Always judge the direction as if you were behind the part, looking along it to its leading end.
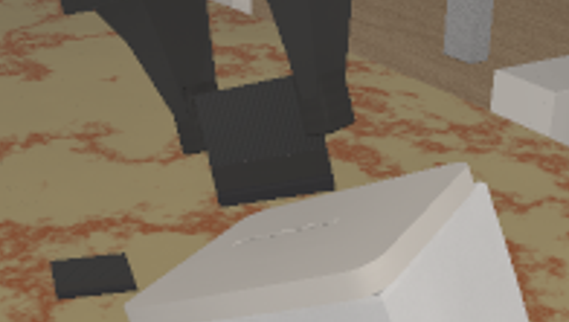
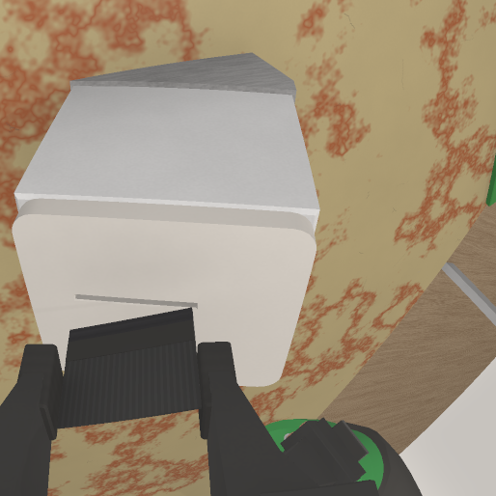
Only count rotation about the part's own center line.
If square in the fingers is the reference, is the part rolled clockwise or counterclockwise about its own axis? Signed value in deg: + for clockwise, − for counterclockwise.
-13
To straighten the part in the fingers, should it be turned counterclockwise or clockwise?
Clockwise
